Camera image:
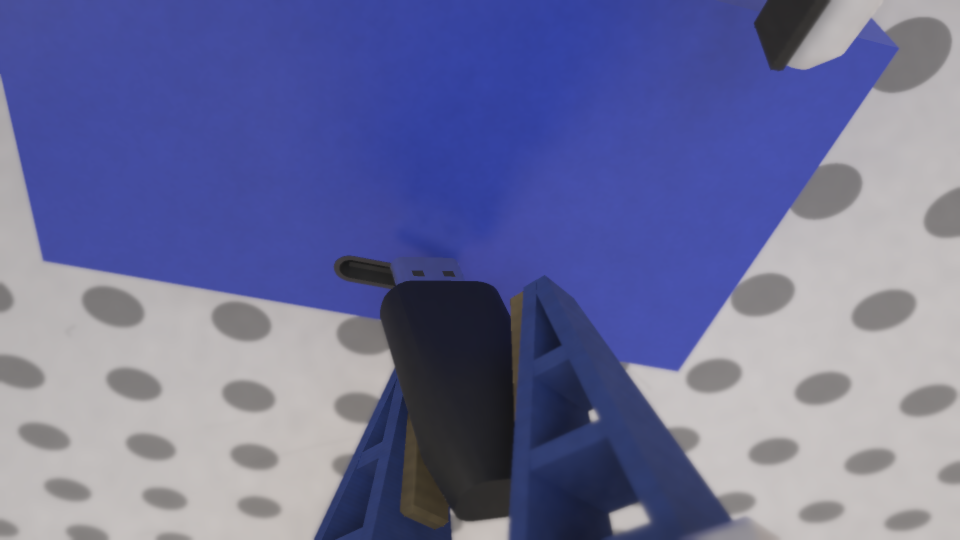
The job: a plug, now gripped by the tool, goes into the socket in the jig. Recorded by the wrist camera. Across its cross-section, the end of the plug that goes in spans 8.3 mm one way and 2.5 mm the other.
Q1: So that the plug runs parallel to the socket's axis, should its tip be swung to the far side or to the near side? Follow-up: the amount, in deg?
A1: near side, 6 degrees
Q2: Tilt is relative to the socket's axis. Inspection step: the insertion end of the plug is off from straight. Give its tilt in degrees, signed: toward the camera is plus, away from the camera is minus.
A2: -6°
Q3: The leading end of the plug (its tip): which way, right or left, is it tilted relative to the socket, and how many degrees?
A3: Left, 17°
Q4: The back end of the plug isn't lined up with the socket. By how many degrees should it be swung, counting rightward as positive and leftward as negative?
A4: -17°
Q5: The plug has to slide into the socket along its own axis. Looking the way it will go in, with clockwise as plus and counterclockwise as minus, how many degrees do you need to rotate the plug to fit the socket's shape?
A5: -2°
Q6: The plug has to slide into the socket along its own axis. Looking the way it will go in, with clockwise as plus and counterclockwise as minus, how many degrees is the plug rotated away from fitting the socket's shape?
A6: +2°
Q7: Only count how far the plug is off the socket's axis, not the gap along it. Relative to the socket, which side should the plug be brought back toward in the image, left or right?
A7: Left
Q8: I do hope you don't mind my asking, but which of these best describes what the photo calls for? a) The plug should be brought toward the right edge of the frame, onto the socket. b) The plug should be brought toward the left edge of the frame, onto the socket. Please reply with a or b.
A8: b
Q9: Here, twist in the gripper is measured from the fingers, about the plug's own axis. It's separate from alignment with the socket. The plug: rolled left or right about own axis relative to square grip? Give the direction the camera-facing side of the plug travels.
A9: left
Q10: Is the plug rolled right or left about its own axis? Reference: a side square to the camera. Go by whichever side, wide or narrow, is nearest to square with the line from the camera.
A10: right
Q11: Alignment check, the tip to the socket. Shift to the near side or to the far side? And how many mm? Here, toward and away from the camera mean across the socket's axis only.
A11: far side, 3.9 mm
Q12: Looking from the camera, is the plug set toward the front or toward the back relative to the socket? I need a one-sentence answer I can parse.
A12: It is set toward the front.
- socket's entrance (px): [375, 273]
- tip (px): [424, 264]
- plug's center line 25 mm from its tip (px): [489, 429]
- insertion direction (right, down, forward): [0.01, -0.68, 0.73]
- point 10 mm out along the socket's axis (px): [364, 334]
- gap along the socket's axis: 1.5 mm
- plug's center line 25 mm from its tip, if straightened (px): [405, 448]
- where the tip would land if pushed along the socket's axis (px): [425, 255]
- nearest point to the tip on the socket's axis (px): [374, 281]
